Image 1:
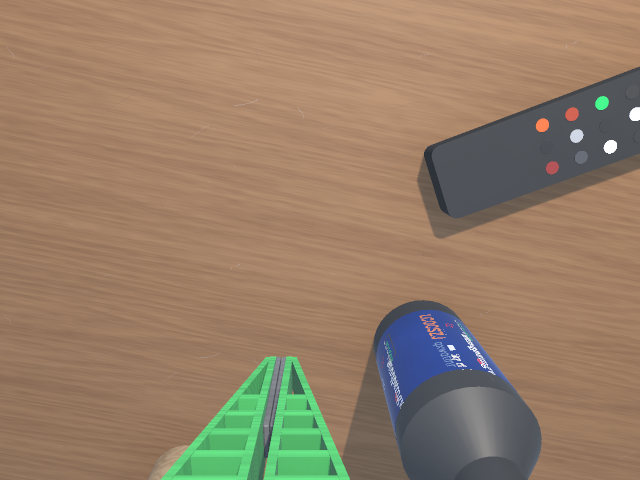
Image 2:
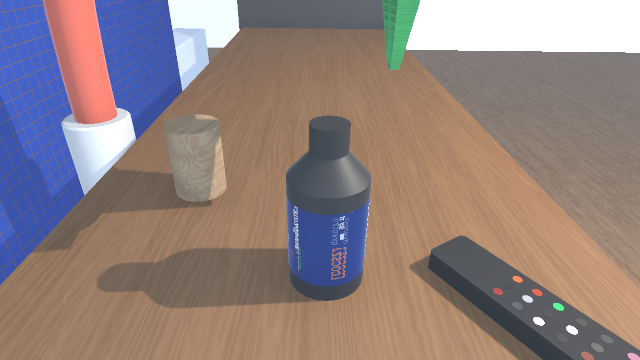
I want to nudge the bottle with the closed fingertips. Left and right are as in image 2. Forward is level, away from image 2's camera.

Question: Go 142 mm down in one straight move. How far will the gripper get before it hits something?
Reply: All the way
